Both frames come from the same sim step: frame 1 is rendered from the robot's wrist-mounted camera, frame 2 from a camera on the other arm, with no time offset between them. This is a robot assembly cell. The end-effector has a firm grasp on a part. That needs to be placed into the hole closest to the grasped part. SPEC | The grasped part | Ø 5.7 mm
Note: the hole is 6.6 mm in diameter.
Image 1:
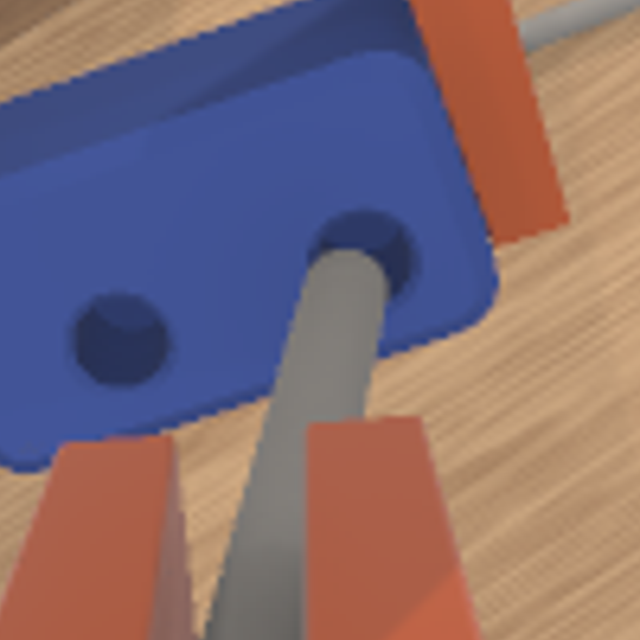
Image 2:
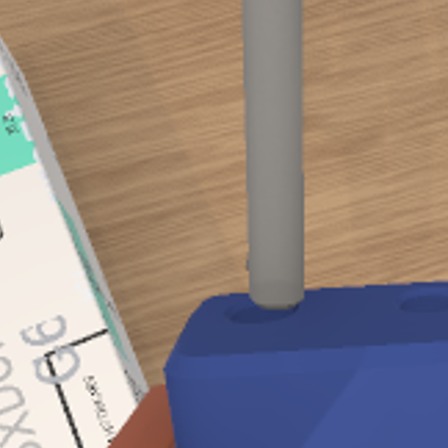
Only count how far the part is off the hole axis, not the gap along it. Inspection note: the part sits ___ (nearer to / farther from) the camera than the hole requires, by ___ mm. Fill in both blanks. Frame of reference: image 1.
Farther from, 1.3 mm
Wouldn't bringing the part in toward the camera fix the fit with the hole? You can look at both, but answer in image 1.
Yes
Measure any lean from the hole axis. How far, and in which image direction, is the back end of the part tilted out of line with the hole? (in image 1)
5° to the left
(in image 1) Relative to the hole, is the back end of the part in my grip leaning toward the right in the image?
No
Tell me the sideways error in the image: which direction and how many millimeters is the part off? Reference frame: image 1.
Left, 1.3 mm
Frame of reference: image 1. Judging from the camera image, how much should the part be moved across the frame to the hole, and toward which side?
1.3 mm toward the right
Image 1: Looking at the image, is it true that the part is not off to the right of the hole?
Yes
